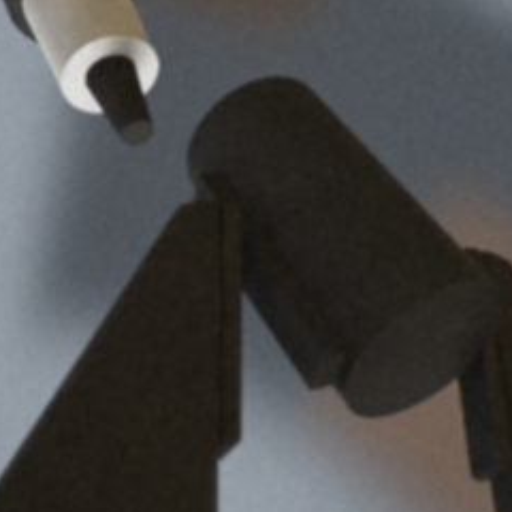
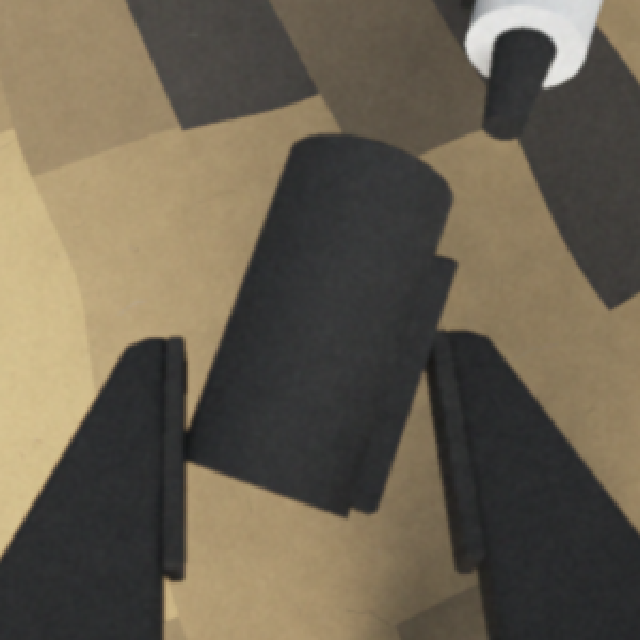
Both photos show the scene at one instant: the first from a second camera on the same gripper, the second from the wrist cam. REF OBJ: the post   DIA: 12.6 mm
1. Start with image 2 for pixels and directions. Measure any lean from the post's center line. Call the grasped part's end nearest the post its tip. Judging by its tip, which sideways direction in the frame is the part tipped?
Right
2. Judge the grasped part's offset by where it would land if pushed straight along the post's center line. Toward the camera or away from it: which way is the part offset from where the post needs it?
Away
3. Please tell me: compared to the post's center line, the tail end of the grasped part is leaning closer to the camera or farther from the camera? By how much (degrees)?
10° farther
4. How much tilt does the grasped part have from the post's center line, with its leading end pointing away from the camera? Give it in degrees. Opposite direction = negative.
-10
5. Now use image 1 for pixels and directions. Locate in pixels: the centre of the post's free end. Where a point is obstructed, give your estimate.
x=137, y=133
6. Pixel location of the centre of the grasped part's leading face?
x=255, y=141
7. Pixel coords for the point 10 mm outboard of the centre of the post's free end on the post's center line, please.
x=169, y=200
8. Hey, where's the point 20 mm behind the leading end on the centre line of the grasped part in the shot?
x=352, y=260
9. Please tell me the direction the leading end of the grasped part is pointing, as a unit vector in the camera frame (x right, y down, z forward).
[-0.49, -0.64, 0.59]
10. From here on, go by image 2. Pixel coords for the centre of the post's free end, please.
x=502, y=128
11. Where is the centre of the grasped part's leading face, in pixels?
x=371, y=175
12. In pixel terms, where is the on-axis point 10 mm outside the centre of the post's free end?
x=477, y=217
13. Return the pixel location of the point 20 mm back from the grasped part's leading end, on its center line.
x=304, y=365
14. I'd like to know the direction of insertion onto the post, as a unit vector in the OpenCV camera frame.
[0.32, -0.89, 0.31]
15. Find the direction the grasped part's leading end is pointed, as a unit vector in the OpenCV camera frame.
[0.34, -0.93, 0.14]
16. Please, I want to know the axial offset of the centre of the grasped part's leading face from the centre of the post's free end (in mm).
6.2
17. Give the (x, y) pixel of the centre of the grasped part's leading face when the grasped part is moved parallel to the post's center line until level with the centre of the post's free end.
x=388, y=123
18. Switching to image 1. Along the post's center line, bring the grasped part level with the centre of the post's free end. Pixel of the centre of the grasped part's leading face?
x=233, y=102
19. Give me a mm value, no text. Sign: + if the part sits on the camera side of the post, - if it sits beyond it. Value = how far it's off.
-2.6
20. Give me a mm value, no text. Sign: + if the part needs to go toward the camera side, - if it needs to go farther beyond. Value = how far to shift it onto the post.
2.6
